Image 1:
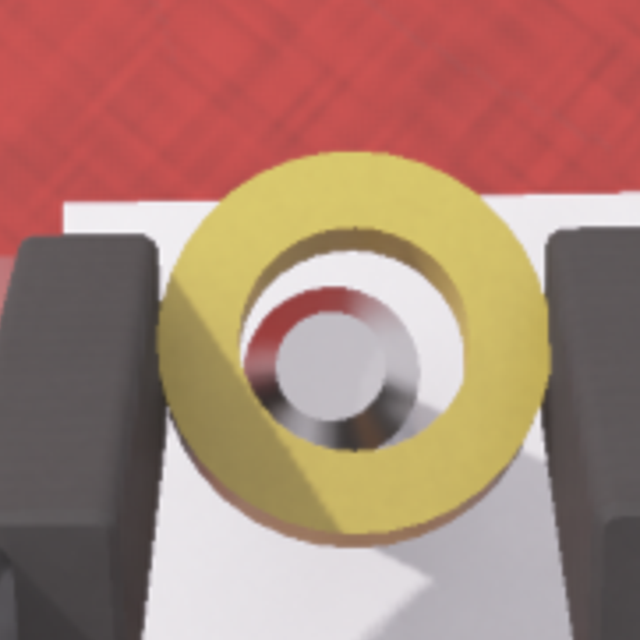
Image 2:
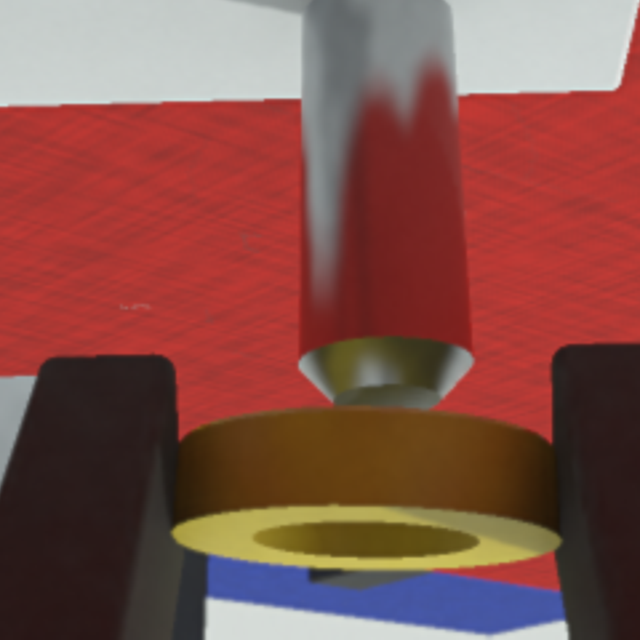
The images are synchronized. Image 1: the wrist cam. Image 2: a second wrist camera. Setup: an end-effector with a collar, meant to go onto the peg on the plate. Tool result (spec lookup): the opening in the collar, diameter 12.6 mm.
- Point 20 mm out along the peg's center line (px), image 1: (326, 286)

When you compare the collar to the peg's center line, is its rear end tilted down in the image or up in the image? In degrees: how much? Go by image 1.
3° up
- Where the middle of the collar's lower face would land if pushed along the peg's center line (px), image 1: (352, 368)

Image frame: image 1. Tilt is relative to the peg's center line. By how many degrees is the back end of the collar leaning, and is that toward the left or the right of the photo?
2°, toward the right.

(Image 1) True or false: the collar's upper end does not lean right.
false
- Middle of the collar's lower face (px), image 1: (351, 359)
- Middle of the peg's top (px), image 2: (387, 400)
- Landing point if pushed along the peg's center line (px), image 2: (366, 400)
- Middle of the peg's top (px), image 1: (331, 366)

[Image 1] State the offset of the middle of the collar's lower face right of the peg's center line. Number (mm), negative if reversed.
1

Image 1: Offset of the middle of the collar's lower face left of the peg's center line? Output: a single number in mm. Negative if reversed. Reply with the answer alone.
-1
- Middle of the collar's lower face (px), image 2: (367, 447)

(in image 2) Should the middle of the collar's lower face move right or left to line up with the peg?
Right

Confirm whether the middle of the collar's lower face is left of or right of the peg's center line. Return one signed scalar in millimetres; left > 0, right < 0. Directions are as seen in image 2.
1
